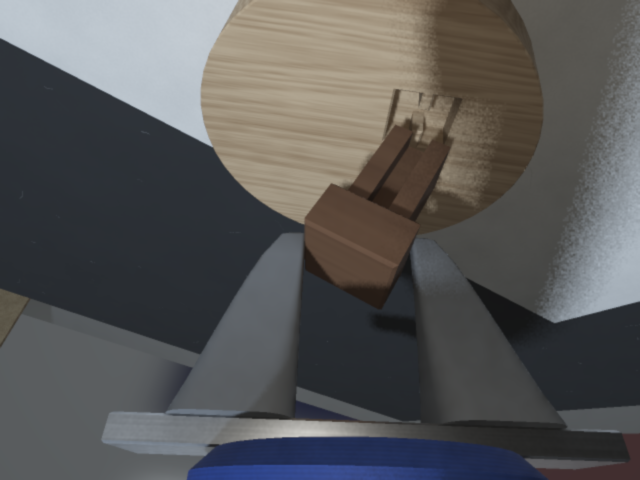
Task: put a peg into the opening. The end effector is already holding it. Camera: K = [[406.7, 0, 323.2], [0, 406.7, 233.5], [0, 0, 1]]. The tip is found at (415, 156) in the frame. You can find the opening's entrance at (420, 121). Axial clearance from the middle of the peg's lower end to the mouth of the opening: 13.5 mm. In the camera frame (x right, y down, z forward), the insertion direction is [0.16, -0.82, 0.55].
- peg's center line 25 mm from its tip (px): (385, 203)
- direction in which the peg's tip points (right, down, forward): [0.51, -0.71, 0.49]
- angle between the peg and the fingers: 29°
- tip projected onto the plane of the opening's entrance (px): (417, 131)
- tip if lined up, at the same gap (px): (419, 147)
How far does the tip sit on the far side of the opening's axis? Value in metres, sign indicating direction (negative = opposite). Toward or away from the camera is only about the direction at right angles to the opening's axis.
0.004
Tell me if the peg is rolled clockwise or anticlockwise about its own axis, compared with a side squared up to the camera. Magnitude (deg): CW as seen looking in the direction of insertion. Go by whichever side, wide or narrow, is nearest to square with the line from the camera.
11° anticlockwise
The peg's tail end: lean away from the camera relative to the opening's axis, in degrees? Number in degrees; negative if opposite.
-4
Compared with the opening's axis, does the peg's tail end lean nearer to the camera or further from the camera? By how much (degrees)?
4° nearer
